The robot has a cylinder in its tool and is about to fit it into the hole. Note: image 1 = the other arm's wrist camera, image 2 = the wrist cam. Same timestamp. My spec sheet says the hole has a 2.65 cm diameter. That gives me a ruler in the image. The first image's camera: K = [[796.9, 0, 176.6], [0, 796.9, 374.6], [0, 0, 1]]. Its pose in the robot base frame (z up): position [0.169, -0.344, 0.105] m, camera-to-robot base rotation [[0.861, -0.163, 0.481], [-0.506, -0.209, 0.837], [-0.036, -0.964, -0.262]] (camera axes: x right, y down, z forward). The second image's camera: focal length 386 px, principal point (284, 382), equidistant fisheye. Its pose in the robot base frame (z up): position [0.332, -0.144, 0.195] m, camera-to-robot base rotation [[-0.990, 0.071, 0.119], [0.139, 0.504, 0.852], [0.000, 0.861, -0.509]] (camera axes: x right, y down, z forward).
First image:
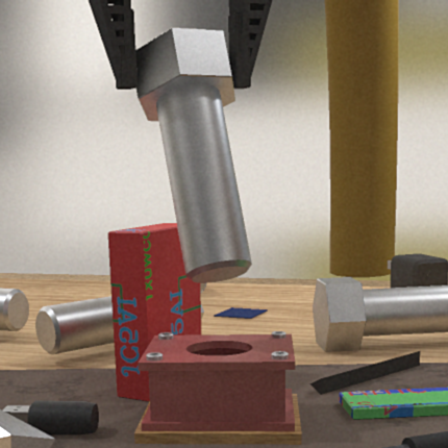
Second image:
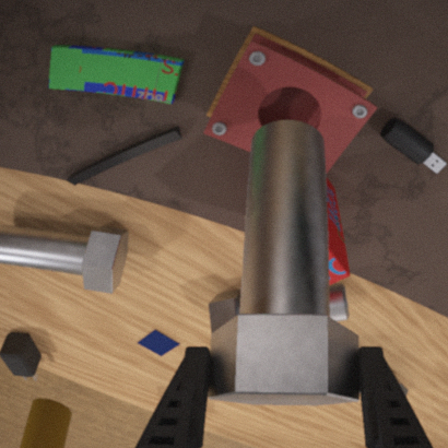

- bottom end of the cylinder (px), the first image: (219, 275)
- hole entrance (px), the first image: (219, 347)
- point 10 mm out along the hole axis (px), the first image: (218, 323)
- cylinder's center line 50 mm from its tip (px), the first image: (197, 153)
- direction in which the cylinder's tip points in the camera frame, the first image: [0.17, 0.98, -0.12]
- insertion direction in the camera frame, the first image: [0.04, 0.96, 0.26]
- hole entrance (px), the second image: (289, 115)
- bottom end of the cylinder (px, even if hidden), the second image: (288, 140)
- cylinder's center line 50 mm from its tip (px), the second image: (285, 261)
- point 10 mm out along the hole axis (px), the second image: (290, 123)
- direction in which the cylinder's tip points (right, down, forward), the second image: [0.02, -0.99, 0.13]
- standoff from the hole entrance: 2.89 cm
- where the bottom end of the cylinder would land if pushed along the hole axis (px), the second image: (287, 115)
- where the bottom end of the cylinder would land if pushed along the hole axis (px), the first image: (221, 347)
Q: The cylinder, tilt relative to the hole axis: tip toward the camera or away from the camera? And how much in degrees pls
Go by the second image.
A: toward, 23 deg
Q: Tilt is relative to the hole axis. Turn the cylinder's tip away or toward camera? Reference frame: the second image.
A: away
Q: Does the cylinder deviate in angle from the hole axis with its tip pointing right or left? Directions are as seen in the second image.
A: right
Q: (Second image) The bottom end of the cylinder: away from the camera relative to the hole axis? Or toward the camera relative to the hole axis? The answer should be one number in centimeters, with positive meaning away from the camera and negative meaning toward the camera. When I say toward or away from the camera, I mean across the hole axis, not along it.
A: 0.00
